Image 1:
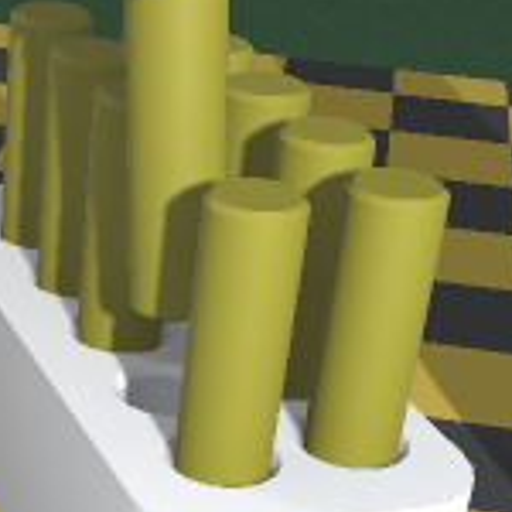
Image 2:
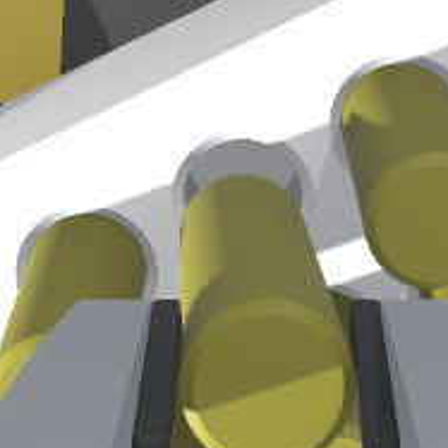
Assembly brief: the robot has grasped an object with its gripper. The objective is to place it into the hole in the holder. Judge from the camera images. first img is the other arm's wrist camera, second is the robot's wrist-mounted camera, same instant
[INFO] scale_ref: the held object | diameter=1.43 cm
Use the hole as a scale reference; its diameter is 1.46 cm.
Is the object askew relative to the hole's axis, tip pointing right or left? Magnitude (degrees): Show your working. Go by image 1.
Tip at [176, 306]
30 mm back along its center line: [176, 110]
If it were straight, that would be at [198, 113]
The difference has a component of 21.7 px left
At about 7.05 px/mm, that's 21.7 / 7.05 = 3.1 mm
Its back end leans asin(3.1 / 30) = 6° that way, so its tip points right
Answer: right, 6°
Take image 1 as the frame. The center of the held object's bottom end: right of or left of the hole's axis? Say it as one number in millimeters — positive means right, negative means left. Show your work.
Tip at [176, 306], hole at [167, 389]
Gap along the axis ≈ 14.2 mm
Pushed straight in, it lands at [167, 389]
Its miss has a component of 0.2 px left
Scale that way ≈ 6.39 px/mm
Offset = 0.2 / 6.39 = 0.0 mm
Answer: 0.0
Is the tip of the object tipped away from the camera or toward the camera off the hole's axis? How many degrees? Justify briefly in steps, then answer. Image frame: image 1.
If it were straight, the object would be seen about 65° from end-on
It's seen about 67° from end-on
Its back end leans 67 - 65 = 2° away from the camera, so its tip points toward the camera
Answer: toward, 2°
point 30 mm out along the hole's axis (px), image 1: [187, 208]
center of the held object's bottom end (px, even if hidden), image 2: [242, 235]
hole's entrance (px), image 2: [242, 200]
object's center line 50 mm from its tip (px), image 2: [262, 352]
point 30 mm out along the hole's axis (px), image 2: [243, 281]
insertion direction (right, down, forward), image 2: [-0.02, -0.19, 0.98]
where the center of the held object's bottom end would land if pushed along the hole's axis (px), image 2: [242, 199]
